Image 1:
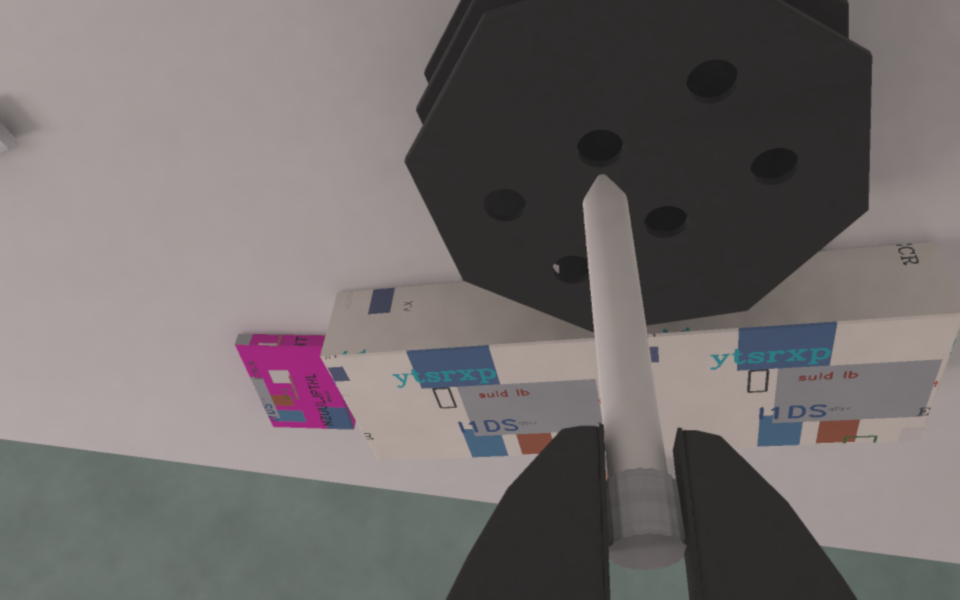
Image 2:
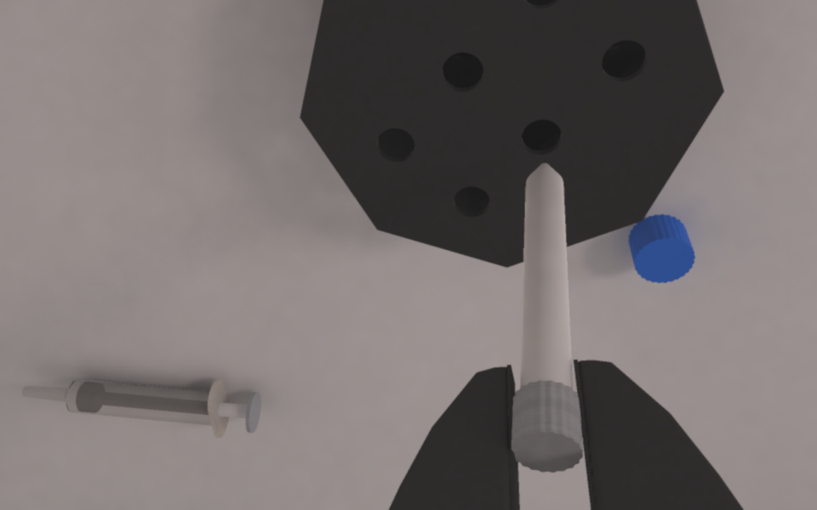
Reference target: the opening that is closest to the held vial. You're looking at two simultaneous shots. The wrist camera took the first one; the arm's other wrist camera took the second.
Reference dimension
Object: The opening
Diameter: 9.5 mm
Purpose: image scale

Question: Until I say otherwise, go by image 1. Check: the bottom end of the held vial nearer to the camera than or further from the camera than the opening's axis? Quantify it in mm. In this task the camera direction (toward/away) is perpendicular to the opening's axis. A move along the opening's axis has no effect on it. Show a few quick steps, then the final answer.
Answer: Image 1: tip at [602, 178], opening at [600, 148]
Image 2: tip at [544, 166], opening at [541, 137]
Let g be the gap along the axis, d the offset away from image 1's camera, and s the offset to the right in image 1
s ≈ 0.2 mm
In image 1 it looks 5.6 mm out along the axis: 0.61 g + 0.79 d = 5.6
In image 2 it looks 6.6 mm out along the axis: 0.48 g - 0.87 d + 0.1 s = 6.6
Solving: g = 11.1 mm, d = -1.5 mm
Final answer: Nearer, 1.5 mm
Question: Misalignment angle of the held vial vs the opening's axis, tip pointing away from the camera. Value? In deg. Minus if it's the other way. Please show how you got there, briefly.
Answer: If it were straight, the held vial would be seen about 39° from end-on
It's seen about 38° from end-on
Its rear end leans 39 - 38 = 1° nearer to the camera, so its tip points further from the camera
Final answer: +1
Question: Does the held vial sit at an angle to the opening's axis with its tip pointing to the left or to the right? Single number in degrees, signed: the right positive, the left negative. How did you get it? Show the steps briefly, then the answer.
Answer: Tip at [602, 178]
50 mm back along its center line: [627, 386]
If it were straight, that would be at [609, 391]
The difference has a component of 17.6 px to the right
At about 6.77 px/mm, that's 17.6 / 6.77 = 2.6 mm
Its rear end leans asin(2.6 / 50) = 3° that way, so its tip points to the left
Final answer: -3
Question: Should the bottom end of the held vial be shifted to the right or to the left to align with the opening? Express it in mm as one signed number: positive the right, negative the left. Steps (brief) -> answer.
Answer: Tip at [602, 178], opening at [600, 148]
Gap along the axis ≈ 11.2 mm
Pushed straight in, it lands at [600, 142]
Its miss has a component of 1.1 px to the right
Scale that way ≈ 5.03 px/mm
Offset = 1.1 / 5.03 = 0.2 mm
Final answer: -0.2
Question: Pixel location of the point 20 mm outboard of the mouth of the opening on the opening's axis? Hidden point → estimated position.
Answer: [602, 215]
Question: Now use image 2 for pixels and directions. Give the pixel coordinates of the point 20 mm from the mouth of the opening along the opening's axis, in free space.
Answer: [546, 181]
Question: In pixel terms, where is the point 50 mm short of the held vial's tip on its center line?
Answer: [545, 323]
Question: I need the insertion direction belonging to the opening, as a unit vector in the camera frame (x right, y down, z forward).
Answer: [0.11, -0.62, 0.78]
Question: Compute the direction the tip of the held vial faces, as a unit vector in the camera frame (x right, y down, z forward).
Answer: [0.15, -0.64, 0.75]
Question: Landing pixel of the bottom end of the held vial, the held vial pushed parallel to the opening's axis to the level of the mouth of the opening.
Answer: [541, 142]
